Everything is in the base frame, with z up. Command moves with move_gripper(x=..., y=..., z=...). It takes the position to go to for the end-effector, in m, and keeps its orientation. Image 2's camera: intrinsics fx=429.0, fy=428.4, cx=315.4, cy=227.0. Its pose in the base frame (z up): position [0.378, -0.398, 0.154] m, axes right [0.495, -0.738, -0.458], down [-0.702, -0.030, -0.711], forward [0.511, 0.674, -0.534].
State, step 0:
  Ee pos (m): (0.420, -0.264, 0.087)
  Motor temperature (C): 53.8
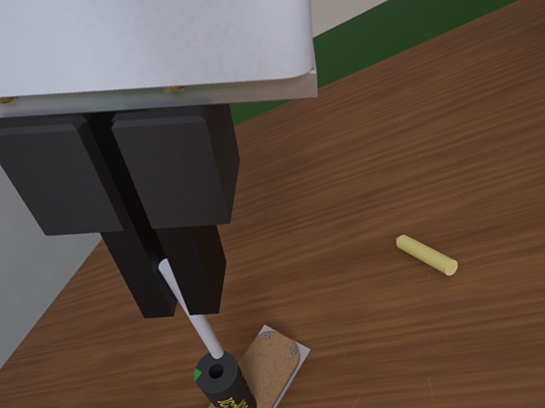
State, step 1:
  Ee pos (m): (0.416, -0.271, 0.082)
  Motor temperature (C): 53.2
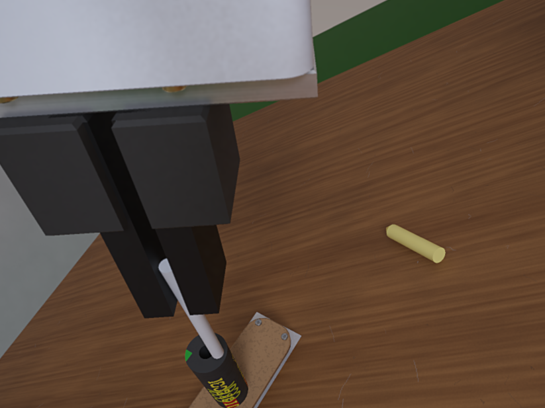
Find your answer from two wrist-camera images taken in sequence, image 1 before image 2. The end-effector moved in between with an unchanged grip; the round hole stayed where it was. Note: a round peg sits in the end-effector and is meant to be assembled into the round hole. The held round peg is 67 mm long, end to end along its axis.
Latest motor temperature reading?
53.2 C

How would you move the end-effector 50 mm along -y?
move_gripper(x=0.416, y=-0.321, z=0.082)

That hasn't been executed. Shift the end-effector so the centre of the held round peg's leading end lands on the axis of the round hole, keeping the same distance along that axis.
move_gripper(x=0.415, y=-0.265, z=0.085)
